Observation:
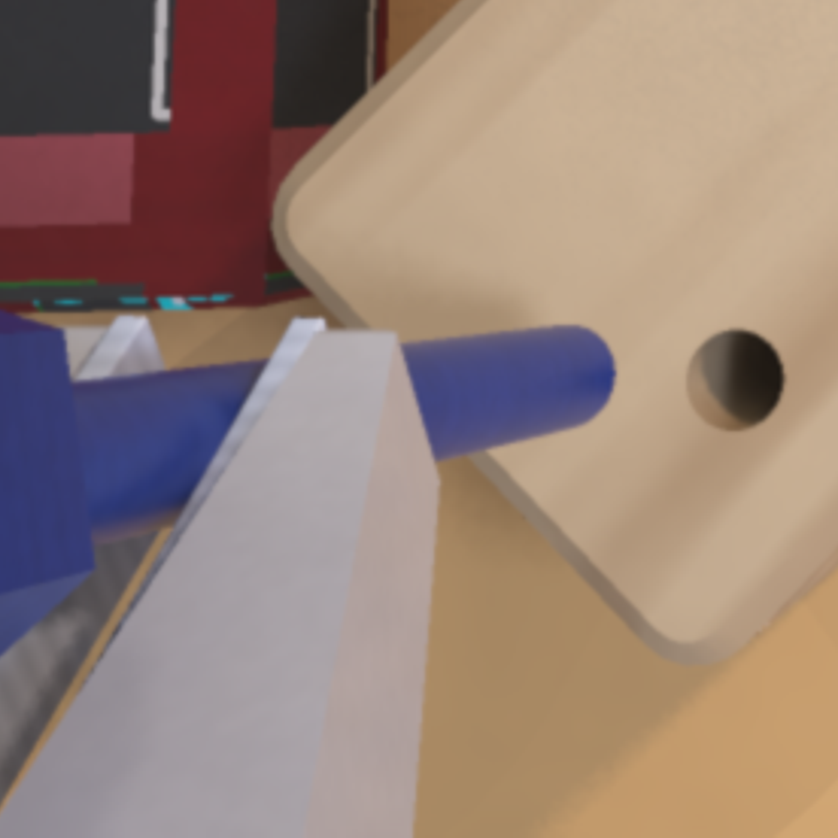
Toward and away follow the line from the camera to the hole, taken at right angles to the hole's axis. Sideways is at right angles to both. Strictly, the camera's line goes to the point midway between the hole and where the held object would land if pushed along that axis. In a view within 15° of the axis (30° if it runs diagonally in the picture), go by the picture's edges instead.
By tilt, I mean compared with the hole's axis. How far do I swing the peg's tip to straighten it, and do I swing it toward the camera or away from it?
3°, toward the camera

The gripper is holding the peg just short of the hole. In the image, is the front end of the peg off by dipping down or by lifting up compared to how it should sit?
down

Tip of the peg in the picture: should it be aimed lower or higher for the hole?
higher

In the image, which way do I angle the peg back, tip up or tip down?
Tip up

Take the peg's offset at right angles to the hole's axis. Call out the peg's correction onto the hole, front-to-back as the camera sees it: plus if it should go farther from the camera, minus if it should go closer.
-4.9 mm

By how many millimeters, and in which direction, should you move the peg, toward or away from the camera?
4.9 mm toward the camera

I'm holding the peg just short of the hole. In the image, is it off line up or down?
up
